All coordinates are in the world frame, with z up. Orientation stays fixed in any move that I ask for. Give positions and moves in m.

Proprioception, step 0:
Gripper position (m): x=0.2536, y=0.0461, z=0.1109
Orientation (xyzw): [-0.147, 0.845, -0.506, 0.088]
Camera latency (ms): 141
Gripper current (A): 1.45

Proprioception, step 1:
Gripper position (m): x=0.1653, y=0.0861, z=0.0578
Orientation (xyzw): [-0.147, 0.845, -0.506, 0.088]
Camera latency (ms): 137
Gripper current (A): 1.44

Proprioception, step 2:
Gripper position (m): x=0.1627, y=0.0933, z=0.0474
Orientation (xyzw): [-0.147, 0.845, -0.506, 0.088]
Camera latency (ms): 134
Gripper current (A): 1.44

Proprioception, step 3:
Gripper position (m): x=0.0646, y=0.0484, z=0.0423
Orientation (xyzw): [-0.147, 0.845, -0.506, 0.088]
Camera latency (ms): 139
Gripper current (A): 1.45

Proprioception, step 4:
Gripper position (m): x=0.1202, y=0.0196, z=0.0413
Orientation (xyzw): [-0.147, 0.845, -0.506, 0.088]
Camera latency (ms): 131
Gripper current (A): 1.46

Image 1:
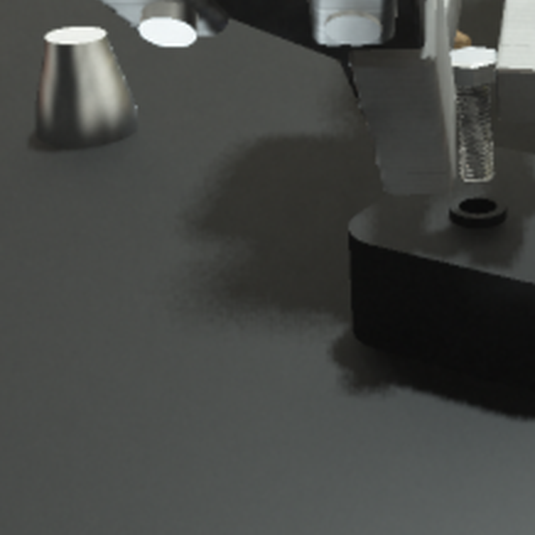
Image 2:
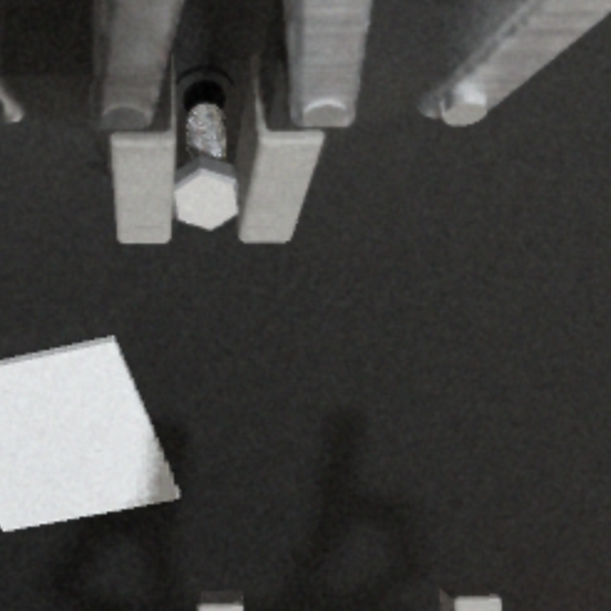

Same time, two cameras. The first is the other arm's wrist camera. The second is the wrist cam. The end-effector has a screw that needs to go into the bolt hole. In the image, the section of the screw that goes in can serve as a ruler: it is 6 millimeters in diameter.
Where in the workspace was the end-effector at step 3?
x=0.0646, y=0.0484, z=0.0423
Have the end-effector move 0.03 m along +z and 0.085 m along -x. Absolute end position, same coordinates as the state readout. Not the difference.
x=0.0352, y=0.0196, z=0.0713
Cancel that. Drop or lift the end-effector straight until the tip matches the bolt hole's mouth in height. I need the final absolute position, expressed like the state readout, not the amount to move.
x=0.1202, y=0.0196, z=0.0355
